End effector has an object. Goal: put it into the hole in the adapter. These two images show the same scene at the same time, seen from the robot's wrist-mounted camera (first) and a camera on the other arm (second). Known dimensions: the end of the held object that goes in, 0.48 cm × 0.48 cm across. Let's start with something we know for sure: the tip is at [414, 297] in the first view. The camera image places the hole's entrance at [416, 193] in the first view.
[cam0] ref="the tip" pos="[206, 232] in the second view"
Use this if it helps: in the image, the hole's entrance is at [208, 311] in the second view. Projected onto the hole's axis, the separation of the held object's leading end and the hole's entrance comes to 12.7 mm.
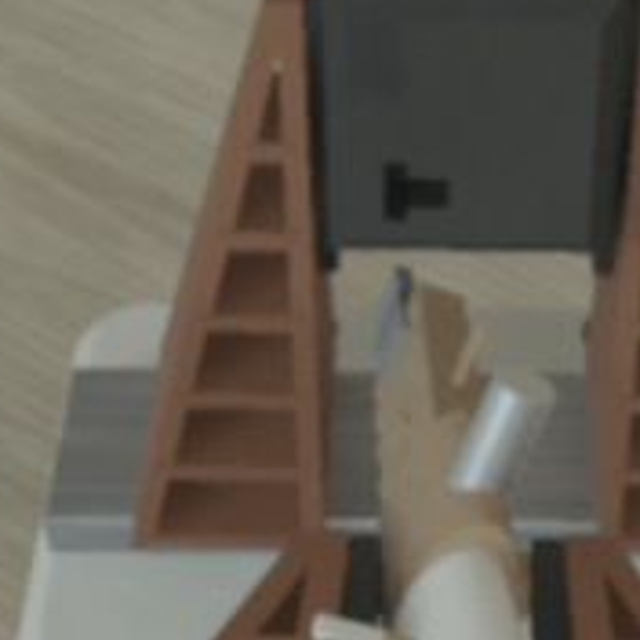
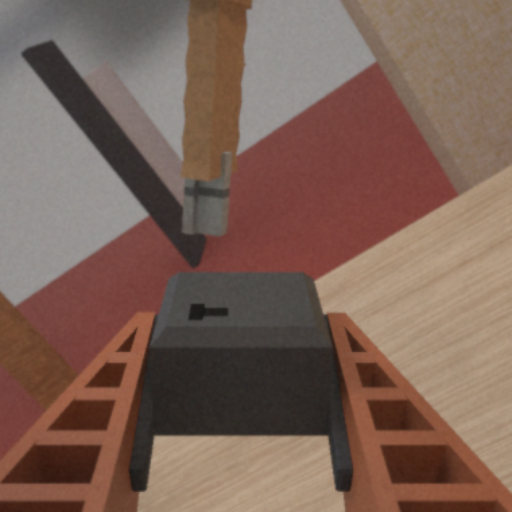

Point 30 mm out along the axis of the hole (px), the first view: [409, 395]
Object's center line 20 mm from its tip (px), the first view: [429, 431]
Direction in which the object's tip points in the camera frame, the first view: [-0.09, -0.51, 0.85]
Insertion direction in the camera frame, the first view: [-0.02, -0.57, 0.82]
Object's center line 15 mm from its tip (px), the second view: [213, 116]
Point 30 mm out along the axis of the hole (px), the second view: [204, 95]
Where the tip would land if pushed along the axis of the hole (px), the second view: [208, 319]
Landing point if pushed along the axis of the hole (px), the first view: [416, 219]

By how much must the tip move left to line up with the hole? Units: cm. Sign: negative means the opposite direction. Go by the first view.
0.01

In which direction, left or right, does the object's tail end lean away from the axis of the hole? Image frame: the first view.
Right

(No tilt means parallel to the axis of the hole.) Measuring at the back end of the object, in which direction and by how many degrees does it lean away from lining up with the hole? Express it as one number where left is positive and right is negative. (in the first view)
-4°

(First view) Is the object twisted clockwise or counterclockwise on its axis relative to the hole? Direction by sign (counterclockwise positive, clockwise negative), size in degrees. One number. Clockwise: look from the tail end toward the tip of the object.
-20

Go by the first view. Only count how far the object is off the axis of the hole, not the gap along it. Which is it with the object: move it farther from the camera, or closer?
Move it closer to the camera, 2.5 mm.

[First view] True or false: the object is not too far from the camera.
False

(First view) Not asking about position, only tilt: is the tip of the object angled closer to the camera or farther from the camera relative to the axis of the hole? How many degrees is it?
4° farther

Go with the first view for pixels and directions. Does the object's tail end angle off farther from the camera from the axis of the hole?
No

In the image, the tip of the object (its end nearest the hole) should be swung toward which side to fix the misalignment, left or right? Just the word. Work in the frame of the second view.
right

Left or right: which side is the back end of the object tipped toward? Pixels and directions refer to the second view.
Right
